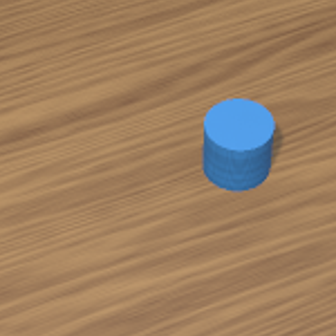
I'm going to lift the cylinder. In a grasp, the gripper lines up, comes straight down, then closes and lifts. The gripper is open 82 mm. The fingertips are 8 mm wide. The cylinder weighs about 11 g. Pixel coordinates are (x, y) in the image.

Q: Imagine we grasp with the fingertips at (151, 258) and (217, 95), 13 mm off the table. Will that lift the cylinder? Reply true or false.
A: false
